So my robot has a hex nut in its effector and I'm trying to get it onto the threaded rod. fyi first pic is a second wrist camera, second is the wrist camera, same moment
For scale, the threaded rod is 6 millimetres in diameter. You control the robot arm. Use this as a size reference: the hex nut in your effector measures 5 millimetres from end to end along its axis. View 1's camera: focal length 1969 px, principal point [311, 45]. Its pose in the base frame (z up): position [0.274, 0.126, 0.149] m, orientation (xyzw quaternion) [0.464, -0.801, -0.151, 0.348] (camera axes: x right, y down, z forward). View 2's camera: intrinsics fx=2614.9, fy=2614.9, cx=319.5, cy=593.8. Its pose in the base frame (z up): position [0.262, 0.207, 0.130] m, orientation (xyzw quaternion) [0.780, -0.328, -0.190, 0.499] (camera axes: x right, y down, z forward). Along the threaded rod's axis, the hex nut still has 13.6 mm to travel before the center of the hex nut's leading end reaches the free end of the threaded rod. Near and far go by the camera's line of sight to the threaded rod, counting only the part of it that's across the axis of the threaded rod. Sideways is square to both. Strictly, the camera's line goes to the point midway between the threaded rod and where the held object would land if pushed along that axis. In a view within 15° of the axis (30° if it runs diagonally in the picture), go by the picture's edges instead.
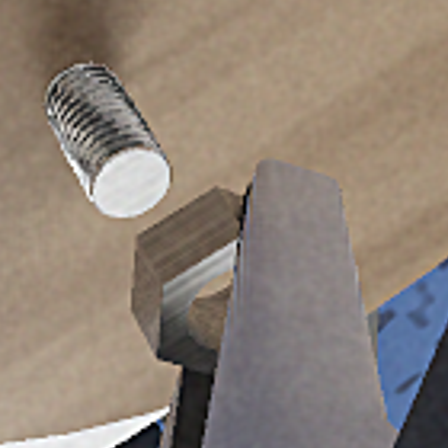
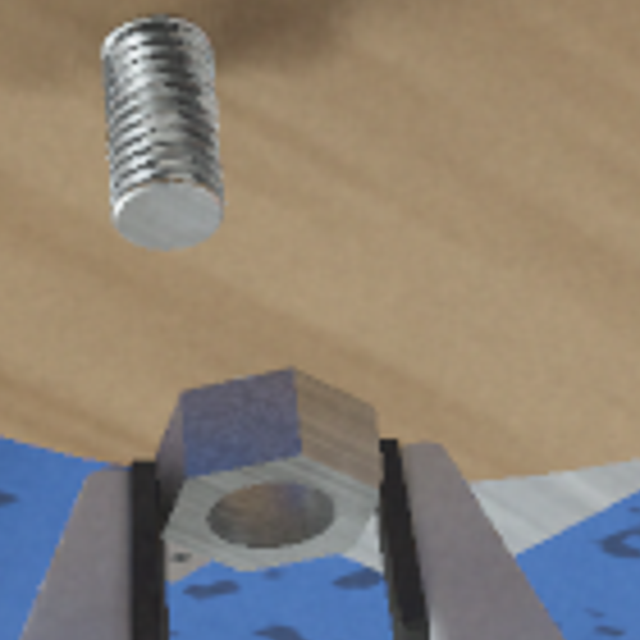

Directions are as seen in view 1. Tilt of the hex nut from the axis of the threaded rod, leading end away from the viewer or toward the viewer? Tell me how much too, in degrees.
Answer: 0°
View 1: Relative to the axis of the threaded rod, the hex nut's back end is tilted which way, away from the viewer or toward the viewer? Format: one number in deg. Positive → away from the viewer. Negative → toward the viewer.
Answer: 0
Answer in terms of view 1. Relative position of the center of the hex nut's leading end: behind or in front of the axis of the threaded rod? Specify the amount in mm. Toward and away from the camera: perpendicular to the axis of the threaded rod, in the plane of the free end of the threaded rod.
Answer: 3.7 mm in front
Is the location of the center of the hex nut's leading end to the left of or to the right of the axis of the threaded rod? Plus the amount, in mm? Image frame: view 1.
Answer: 1.8 mm right
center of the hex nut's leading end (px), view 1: [206, 257]
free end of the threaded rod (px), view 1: [131, 184]
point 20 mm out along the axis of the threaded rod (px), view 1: [240, 375]
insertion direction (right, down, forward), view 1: [-0.39, -0.52, 0.76]
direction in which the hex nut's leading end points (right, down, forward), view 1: [-0.39, -0.52, 0.76]
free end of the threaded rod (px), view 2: [168, 218]
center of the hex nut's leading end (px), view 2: [264, 425]
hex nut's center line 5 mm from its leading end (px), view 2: [271, 514]
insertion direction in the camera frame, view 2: [-0.08, -0.88, 0.47]
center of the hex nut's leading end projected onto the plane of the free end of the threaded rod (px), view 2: [244, 199]
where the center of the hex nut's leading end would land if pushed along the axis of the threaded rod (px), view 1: [134, 134]
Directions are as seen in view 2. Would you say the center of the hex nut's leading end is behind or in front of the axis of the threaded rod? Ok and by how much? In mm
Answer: 1.1 mm in front
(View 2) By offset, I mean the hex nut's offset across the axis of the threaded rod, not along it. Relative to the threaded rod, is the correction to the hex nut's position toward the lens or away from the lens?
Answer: Away from the lens
